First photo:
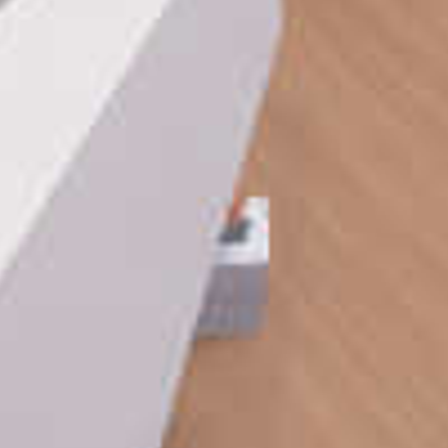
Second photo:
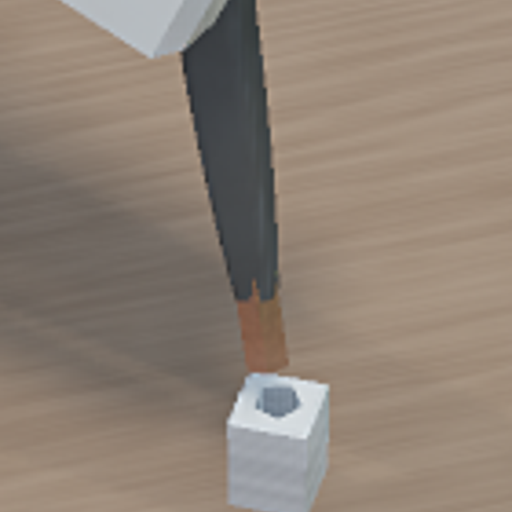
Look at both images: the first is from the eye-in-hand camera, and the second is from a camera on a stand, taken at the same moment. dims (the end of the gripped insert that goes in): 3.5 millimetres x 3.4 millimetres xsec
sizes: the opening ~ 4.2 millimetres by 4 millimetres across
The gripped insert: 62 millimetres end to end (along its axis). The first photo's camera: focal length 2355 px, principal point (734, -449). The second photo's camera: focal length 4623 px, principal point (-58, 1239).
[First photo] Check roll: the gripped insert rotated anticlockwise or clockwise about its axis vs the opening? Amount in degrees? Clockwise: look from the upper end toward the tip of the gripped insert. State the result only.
anticlockwise, 1°

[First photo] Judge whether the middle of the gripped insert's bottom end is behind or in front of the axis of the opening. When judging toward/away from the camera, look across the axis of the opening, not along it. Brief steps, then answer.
The first photo: tip at (227, 210), opening at (228, 228)
The second photo: tip at (268, 365), opening at (278, 401)
Let g be the gap along the axis, d the offset away from the first photo's camera, and s the offset to the right in the first photo
s ≈ -0.2 mm
In the first photo it looks 1.4 mm out along the axis: 0.63 g + 0.78 d = 1.4
In the second photo it looks 2.9 mm out along the axis: 0.72 g - 0.27 d - 0.64 s = 2.9
Solving: g = 3.5 mm, d = -1.0 mm
So: in front
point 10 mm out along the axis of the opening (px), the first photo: (237, 150)
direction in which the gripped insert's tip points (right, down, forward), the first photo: [0.00, 0.66, 0.75]
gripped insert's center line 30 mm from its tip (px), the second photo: (218, 30)
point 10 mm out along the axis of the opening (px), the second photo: (278, 312)
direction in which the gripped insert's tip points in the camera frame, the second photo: [0.18, 0.78, 0.60]
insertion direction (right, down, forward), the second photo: [0.06, 0.58, 0.81]
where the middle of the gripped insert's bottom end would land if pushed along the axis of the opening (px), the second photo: (268, 396)
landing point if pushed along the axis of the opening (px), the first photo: (225, 237)
